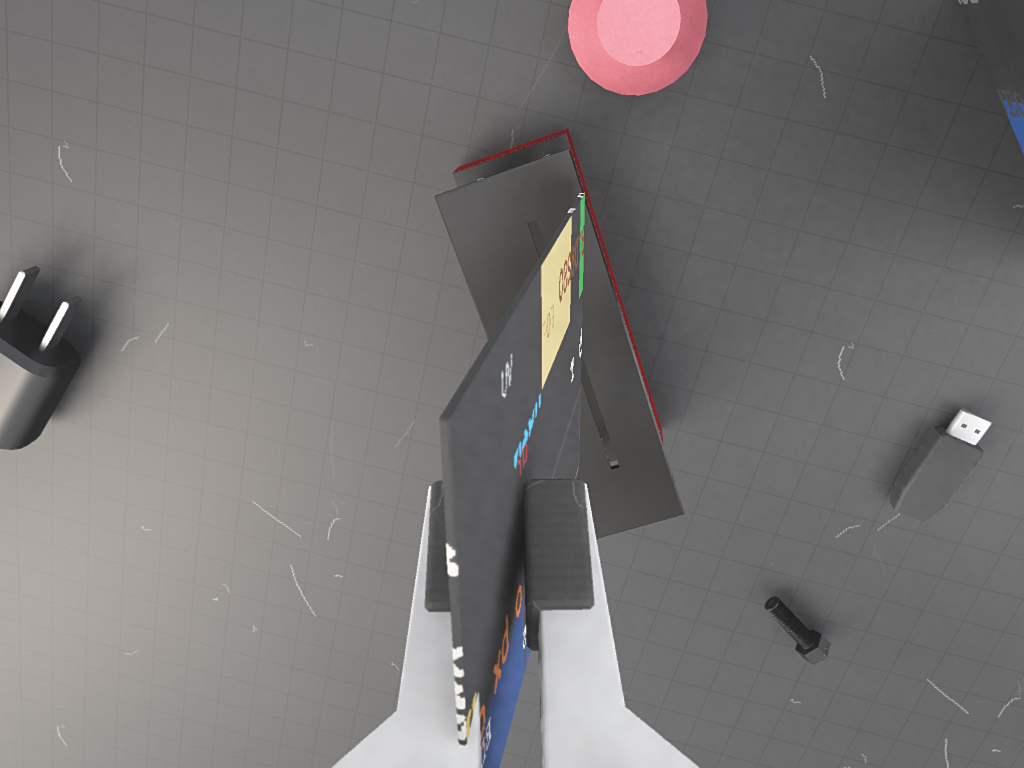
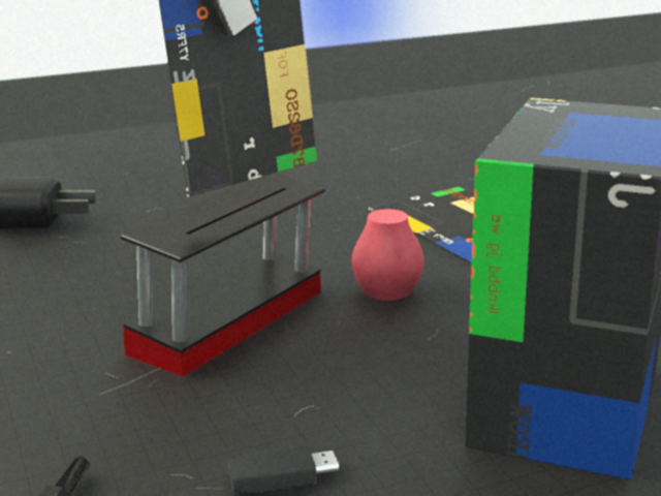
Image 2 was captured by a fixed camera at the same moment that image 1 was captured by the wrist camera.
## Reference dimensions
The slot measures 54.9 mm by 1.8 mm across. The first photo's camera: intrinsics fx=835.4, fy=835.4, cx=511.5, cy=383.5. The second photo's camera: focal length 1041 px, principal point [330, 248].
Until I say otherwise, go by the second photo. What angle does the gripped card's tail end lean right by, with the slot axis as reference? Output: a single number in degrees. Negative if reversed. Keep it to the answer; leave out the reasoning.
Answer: -8
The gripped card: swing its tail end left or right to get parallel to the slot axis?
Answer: Right
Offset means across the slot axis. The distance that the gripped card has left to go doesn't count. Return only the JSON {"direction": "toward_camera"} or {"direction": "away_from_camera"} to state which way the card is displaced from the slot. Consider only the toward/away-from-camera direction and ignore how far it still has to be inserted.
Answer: {"direction": "away_from_camera"}
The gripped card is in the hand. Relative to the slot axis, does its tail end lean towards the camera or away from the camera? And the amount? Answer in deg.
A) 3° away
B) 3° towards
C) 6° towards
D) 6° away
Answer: D
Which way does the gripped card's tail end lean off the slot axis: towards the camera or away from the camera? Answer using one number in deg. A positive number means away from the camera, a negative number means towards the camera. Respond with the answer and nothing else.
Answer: 6
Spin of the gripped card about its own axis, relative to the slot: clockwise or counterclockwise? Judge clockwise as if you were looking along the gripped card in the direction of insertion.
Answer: Clockwise
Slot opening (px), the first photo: [575, 351]
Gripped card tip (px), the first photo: [579, 339]
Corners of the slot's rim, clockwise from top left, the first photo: [528, 225], [537, 222], [618, 465], [610, 467]
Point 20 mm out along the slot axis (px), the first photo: [579, 388]
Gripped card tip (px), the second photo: [254, 178]
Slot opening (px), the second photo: [239, 209]
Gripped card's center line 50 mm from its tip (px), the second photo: [236, 37]
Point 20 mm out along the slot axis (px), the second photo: [240, 157]
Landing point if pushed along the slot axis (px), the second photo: [254, 206]
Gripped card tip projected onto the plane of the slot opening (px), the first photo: [577, 322]
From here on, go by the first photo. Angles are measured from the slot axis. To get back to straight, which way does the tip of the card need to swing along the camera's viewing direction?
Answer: Away from the camera
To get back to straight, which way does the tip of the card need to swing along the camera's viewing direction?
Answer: Away from the camera
